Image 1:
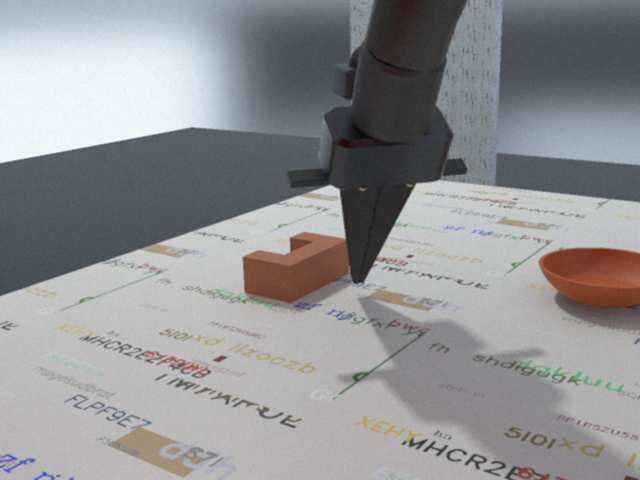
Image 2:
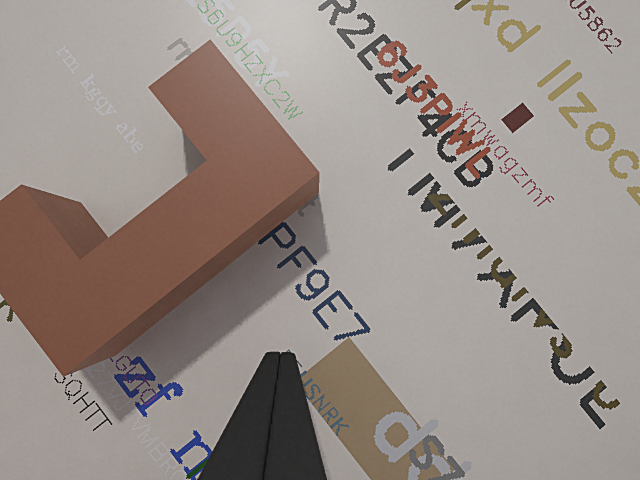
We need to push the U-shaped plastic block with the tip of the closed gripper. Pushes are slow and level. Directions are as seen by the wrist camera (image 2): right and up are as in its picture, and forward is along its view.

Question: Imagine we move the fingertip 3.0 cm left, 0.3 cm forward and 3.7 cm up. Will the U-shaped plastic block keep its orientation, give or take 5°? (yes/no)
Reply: yes

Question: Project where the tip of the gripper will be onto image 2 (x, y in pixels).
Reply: (184, 240)
